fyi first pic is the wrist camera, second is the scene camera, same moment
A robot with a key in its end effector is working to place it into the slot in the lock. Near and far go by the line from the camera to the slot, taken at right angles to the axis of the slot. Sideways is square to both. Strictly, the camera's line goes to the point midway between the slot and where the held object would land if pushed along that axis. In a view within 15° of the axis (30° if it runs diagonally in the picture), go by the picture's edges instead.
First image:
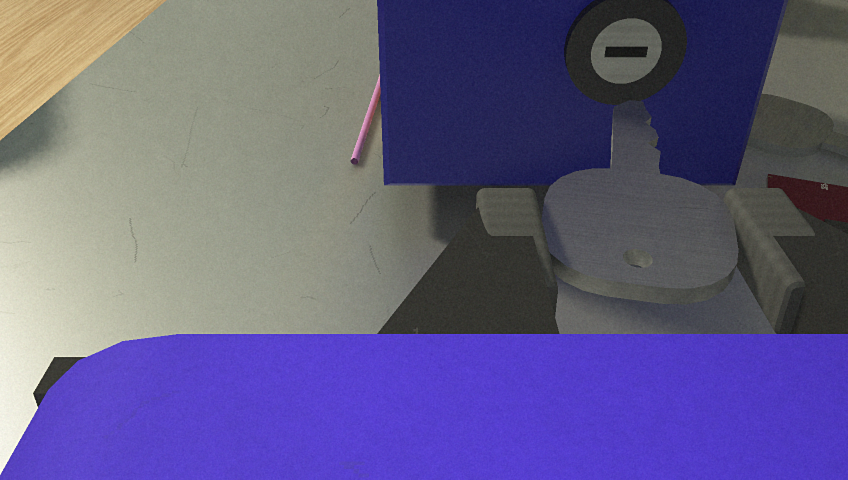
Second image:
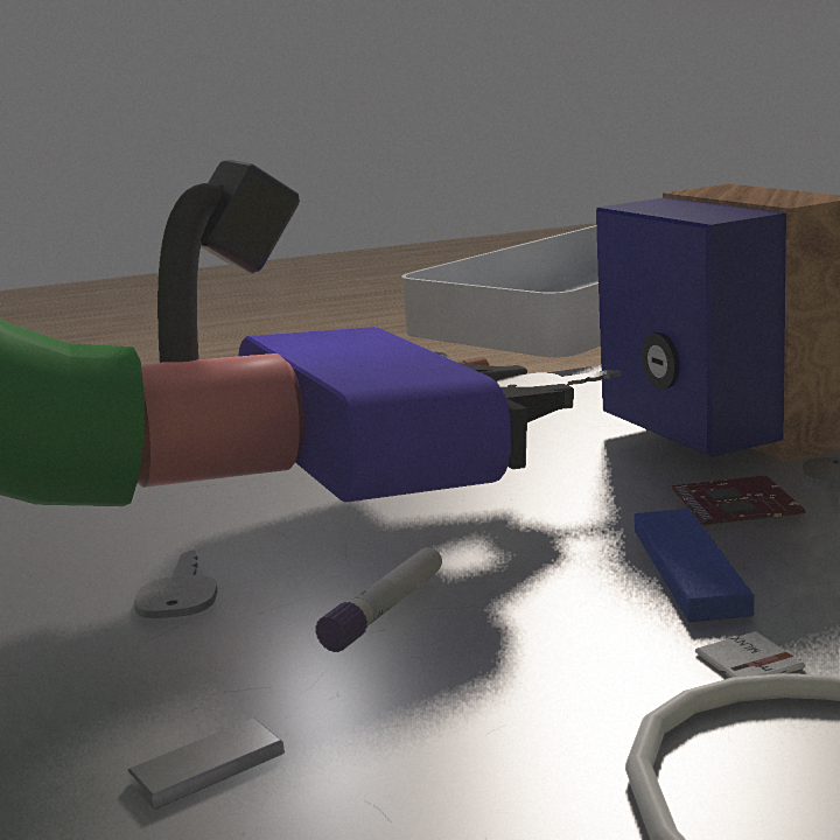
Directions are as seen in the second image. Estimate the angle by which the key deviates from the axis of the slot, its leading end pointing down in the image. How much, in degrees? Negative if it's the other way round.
+3

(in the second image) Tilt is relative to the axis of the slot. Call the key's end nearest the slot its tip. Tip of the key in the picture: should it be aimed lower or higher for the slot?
higher

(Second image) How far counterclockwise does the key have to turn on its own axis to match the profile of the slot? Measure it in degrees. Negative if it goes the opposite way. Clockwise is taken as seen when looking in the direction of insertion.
0

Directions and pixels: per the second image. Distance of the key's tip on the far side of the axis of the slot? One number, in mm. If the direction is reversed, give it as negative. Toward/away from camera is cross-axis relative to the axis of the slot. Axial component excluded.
+2.1

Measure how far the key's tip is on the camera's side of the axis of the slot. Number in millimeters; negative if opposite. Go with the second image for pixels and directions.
-2.1

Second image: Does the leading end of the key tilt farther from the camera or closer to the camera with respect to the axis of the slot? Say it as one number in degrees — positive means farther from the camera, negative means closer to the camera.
-11

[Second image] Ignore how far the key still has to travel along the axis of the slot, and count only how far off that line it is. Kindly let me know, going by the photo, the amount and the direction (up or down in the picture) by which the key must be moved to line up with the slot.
Up, 1.6 mm
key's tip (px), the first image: (635, 105)
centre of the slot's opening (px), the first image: (626, 51)
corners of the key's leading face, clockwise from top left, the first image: (629, 100), (642, 101), (641, 110), (628, 108)
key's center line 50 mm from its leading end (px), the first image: (636, 284)
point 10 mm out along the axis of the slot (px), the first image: (636, 74)
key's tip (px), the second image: (619, 373)
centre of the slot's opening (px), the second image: (657, 361)
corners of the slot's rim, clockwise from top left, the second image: (651, 356), (663, 360), (663, 366), (651, 362)
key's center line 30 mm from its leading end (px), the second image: (550, 383)
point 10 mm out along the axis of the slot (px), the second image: (637, 365)
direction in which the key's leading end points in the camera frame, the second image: [0.97, -0.15, 0.19]
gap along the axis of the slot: 17.8 mm
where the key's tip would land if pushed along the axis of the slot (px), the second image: (655, 365)
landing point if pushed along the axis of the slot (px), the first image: (616, 62)

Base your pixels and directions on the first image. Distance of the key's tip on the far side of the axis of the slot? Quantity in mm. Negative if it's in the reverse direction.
+1.2

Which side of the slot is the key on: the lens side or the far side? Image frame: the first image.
the far side
